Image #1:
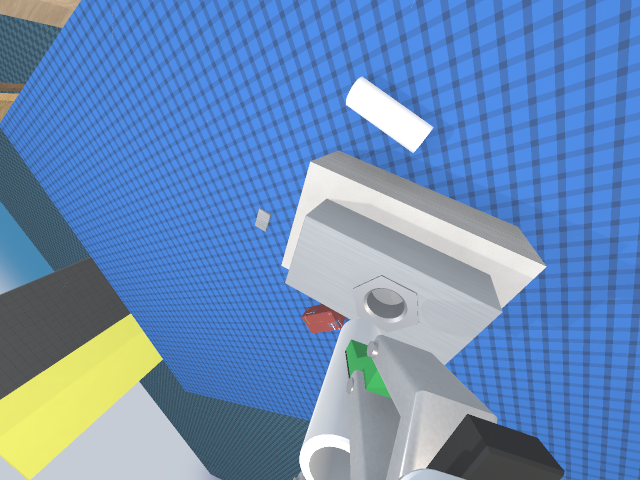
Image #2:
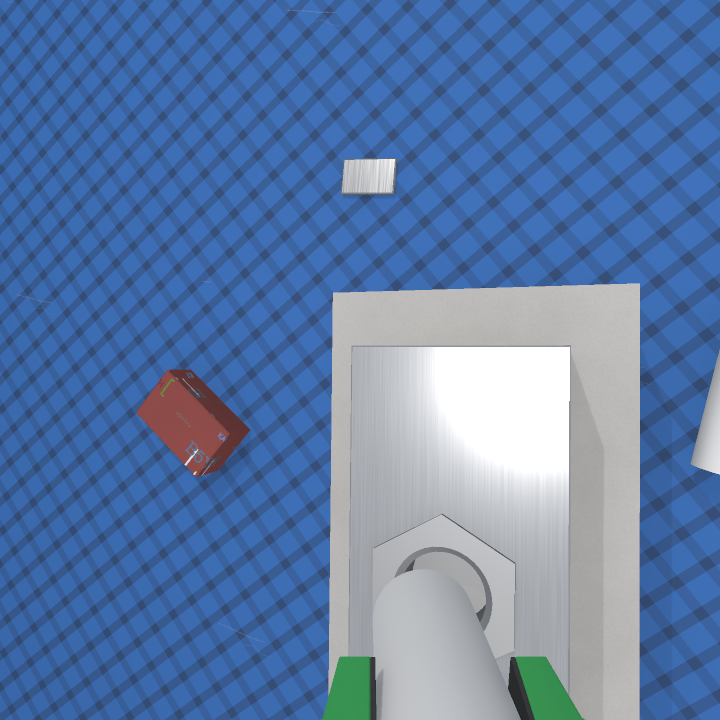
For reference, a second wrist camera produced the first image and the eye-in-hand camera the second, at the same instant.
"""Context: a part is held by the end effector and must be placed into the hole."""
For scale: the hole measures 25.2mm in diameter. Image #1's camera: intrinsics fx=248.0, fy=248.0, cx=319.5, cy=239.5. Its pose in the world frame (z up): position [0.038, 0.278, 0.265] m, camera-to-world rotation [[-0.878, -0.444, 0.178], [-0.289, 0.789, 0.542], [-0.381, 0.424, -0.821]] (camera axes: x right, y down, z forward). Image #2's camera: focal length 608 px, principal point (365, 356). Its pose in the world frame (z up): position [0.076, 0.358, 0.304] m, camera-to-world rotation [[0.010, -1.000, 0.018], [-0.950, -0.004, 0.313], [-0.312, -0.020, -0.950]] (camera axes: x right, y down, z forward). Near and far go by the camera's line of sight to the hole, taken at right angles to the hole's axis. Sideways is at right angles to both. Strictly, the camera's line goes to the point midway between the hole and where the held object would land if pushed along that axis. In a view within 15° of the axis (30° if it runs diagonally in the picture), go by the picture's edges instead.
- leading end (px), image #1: (360, 338)
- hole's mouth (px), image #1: (384, 305)
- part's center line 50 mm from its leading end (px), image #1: (347, 413)
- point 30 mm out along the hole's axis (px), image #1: (375, 339)
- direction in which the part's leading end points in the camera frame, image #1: [0.25, -0.17, 0.95]
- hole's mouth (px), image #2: (441, 597)
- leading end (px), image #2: (423, 619)
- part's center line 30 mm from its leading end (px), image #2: (439, 693)
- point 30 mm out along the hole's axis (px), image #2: (416, 642)
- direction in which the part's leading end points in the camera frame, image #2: [0.00, -0.01, 1.00]
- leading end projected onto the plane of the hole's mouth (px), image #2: (452, 568)
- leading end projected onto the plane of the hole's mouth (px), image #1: (374, 296)
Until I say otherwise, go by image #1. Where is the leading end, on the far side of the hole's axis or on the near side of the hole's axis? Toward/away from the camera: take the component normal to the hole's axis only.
near side
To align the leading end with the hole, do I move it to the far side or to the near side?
far side
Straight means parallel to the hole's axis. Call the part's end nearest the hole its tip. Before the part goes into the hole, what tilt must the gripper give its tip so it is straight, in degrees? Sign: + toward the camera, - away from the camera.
+18°
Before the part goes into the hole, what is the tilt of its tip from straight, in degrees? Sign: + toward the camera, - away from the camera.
-18°
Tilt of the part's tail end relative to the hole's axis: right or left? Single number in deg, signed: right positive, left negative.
+5
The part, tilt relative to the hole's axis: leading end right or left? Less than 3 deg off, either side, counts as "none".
left
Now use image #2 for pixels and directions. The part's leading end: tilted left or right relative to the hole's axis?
left
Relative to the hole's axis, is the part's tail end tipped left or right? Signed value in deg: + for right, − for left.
+17
